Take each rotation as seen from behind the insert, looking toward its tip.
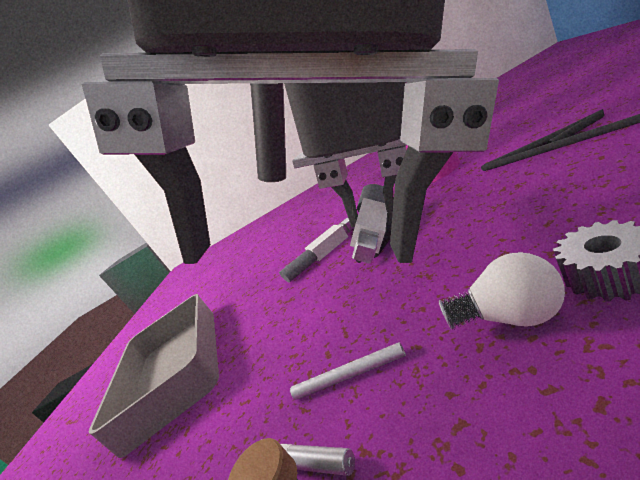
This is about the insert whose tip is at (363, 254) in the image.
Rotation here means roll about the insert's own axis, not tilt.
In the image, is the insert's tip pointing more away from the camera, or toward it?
Toward

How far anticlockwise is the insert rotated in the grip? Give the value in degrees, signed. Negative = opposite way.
25
